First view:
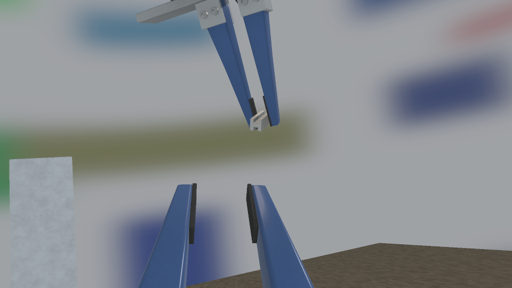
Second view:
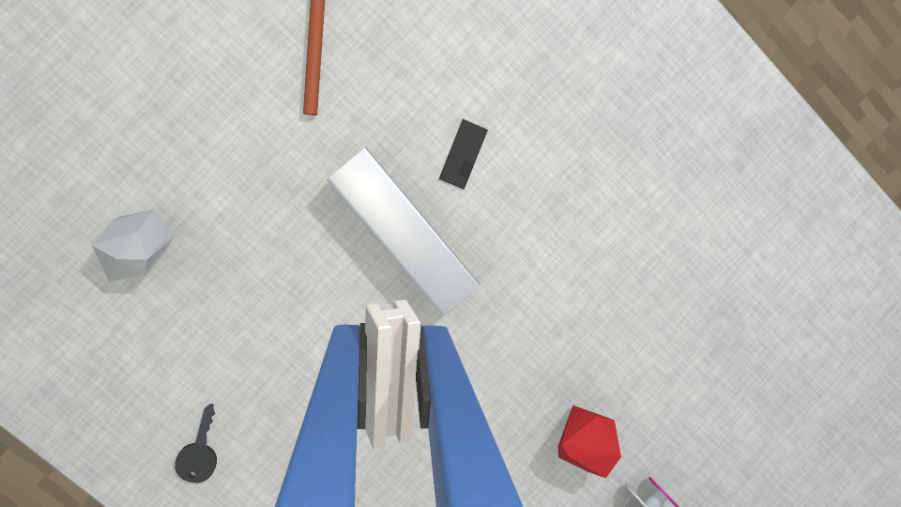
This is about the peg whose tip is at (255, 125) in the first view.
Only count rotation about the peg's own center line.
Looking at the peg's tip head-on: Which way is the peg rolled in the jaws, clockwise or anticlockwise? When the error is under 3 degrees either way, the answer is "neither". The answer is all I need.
Clockwise
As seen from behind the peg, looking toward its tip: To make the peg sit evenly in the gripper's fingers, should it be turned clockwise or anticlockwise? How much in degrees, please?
Clockwise, 16 degrees
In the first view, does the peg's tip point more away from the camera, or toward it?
Toward
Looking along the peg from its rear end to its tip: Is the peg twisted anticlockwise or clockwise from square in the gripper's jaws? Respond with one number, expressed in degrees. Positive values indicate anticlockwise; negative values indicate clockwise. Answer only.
16
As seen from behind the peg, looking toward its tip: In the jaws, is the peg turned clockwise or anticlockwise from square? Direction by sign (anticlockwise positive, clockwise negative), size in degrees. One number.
16
